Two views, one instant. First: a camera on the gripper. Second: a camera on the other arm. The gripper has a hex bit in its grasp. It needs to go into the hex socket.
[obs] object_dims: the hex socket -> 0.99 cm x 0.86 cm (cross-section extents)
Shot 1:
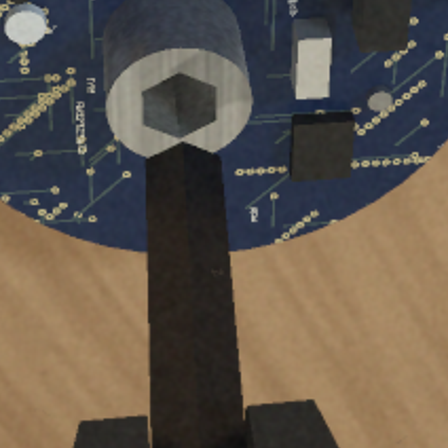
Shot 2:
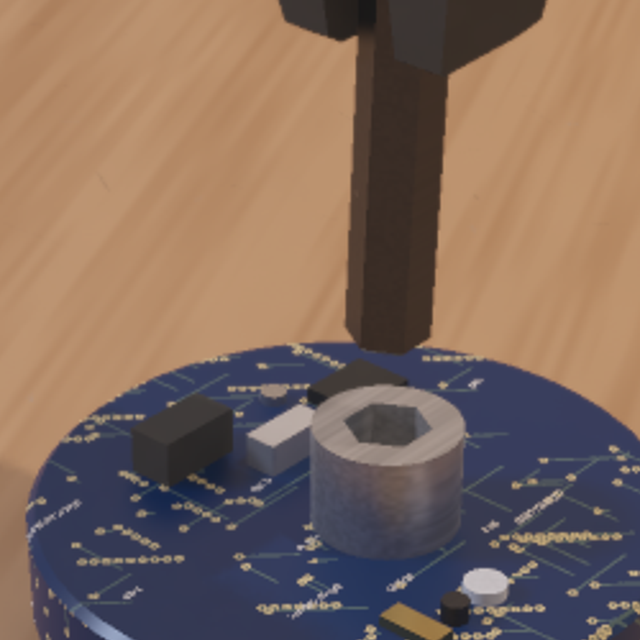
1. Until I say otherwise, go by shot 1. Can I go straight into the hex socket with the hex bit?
No. Tilt the hex bit's back end 3 degrees to the right, pivoting on its leading end. Move the hex bit 1 mm away from the viewer. Then guide it straight in.
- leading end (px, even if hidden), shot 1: (183,170)
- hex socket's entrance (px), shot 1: (179,106)
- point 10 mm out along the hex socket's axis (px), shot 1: (187,167)
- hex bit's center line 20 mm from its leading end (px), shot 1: (191,318)
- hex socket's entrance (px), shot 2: (387,424)
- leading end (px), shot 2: (387,336)
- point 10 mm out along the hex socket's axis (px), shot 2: (389,344)
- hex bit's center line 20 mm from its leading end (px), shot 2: (396,168)
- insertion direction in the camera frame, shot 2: [-0.03, 0.82, 0.57]
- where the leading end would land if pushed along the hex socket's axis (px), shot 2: (385,430)
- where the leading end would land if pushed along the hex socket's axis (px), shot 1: (174,98)
